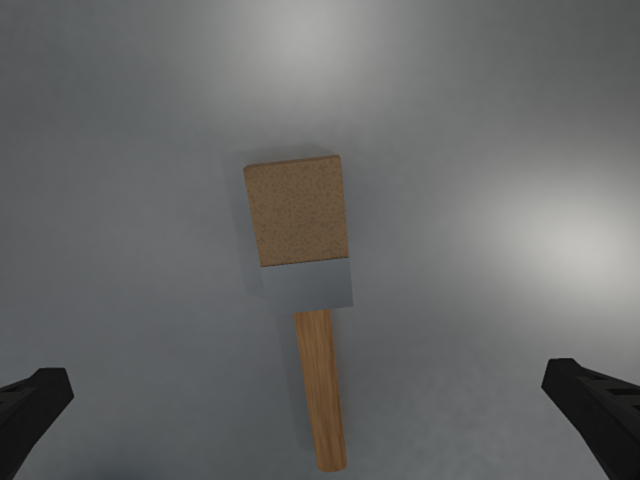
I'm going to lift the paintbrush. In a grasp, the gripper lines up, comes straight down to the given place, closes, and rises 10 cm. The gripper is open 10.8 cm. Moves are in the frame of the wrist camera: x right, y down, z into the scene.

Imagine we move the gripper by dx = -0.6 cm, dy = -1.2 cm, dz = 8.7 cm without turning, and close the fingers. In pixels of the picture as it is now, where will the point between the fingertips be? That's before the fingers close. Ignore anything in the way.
(304, 279)

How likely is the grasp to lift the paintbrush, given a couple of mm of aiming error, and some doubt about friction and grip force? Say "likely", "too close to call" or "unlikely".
likely
